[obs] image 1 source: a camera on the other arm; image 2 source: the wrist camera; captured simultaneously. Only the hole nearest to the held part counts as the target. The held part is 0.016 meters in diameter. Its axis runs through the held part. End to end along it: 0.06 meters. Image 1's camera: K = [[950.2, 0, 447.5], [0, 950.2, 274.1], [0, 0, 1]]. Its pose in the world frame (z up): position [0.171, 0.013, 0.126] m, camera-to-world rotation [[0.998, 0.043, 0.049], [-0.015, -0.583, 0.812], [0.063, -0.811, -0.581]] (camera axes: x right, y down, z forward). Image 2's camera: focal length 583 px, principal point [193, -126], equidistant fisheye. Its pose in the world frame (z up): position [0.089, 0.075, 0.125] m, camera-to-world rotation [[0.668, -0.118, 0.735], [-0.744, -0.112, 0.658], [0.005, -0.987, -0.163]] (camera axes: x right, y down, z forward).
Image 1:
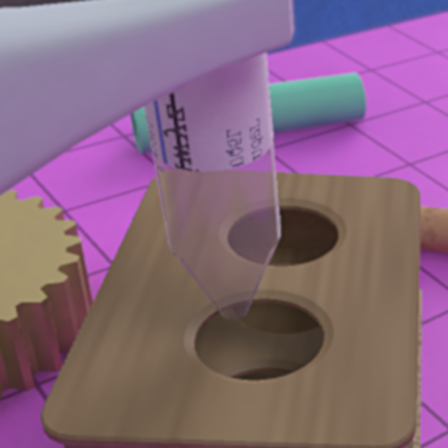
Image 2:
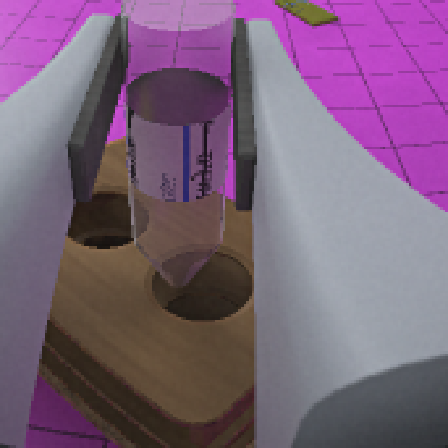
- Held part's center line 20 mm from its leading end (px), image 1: [220, 202]
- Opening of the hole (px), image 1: [259, 333]
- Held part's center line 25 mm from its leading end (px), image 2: [177, 190]
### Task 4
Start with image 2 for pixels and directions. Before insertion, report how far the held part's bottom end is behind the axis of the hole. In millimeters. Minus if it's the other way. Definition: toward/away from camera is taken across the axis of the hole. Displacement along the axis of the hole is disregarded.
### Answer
-1.3
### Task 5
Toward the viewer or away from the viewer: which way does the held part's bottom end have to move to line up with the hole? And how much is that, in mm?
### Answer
Away, 1.3 mm
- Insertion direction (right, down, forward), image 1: [-0.06, 0.81, 0.58]
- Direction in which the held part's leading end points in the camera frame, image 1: [-0.04, 0.79, 0.61]
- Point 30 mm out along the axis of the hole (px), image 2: [204, 168]
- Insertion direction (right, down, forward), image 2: [0.00, 0.99, 0.16]
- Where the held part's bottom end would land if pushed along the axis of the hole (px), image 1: [235, 321]
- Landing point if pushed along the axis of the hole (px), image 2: [177, 286]
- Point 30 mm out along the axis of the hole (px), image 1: [248, 160]
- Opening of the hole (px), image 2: [202, 281]
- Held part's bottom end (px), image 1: [234, 311]
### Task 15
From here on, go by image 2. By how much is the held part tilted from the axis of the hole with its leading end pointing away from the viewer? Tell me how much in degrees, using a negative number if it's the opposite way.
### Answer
2
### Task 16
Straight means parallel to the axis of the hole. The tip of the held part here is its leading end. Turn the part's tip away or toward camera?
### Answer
toward
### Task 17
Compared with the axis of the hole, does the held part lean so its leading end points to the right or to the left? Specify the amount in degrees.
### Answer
Left, 1°
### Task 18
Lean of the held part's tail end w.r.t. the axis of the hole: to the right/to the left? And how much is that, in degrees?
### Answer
Right, 1°
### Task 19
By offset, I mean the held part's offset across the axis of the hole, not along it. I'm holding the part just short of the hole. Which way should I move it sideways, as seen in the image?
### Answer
Right.
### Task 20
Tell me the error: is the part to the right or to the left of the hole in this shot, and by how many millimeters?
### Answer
To the left, 4.7 millimeters
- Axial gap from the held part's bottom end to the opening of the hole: 2.1 mm
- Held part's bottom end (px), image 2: [177, 279]
